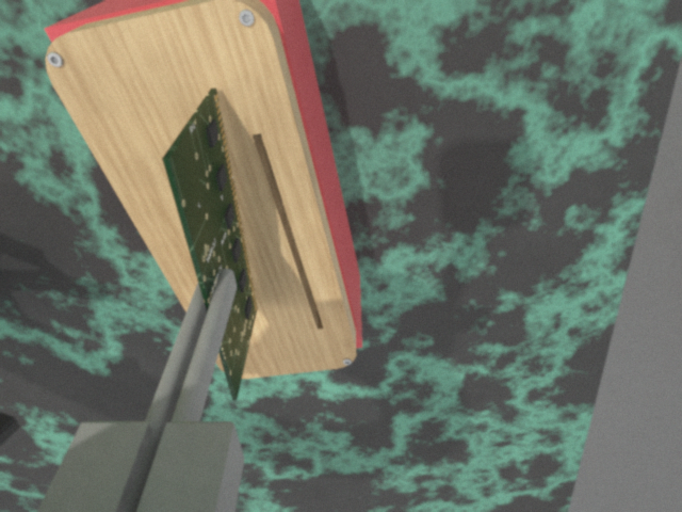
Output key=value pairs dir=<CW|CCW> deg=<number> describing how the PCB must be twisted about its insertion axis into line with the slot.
dir=CCW deg=10
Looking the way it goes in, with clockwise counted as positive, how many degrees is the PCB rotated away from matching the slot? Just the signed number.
+10
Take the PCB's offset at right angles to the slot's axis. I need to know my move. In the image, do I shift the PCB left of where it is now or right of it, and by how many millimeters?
Right of it, 22.1 mm
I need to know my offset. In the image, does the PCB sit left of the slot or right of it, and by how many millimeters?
Left of it, 22.1 mm
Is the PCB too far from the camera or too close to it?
Too close to the camera, by 9.4 mm.
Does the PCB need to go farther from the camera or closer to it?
Farther from the camera, by 9.4 mm.
